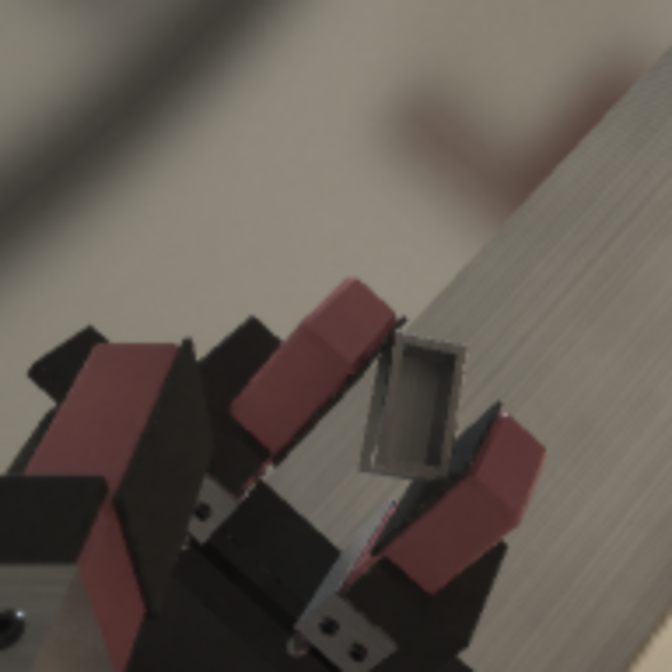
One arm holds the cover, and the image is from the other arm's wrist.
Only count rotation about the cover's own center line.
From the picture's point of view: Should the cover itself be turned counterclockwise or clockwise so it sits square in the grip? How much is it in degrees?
clockwise, 31°

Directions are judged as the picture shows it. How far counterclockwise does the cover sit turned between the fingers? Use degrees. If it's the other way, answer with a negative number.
31

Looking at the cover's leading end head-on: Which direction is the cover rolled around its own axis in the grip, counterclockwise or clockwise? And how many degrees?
counterclockwise, 31°

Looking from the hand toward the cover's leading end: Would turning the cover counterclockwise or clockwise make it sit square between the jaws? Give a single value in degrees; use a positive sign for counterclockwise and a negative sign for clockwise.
31
